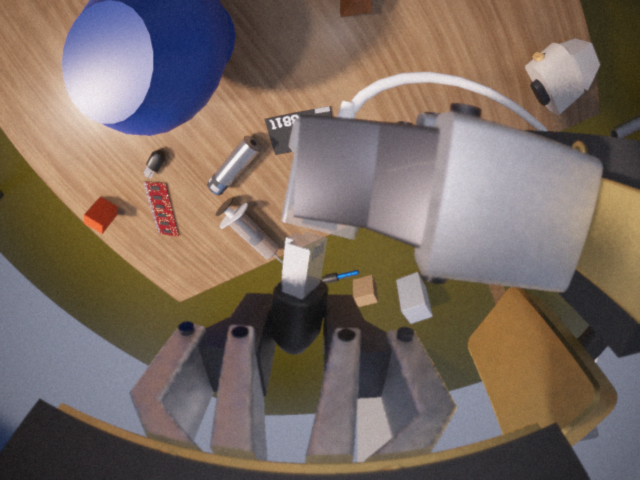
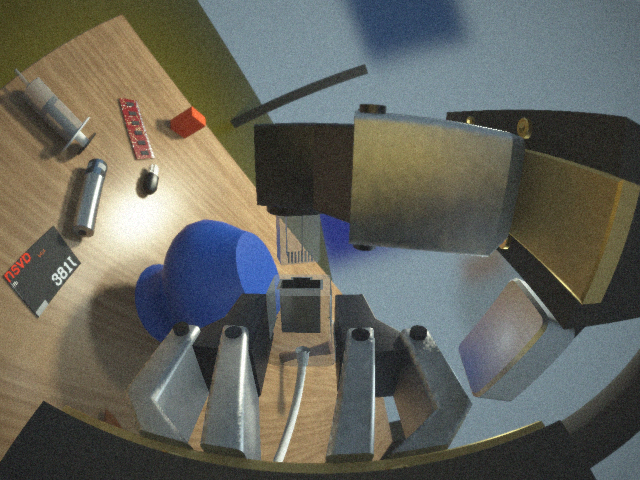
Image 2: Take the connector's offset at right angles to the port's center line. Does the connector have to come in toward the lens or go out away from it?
in
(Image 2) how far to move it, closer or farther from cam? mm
closer, 2.3 mm
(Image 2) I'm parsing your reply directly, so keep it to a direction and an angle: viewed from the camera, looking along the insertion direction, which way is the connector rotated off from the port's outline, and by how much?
counterclockwise 18°
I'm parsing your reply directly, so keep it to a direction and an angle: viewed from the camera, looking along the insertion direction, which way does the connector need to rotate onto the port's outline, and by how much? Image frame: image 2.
clockwise 18°
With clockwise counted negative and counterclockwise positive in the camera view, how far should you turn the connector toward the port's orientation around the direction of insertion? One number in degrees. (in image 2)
-18°
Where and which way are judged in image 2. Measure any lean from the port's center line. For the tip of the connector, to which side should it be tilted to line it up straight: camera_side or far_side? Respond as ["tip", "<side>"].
["tip", "camera_side"]
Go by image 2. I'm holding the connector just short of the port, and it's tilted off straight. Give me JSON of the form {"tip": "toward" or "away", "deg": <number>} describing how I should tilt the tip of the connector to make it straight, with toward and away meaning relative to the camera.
{"tip": "toward", "deg": 4}
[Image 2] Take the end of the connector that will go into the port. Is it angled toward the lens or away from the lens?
Away from the lens
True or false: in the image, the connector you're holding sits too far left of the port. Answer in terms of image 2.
True
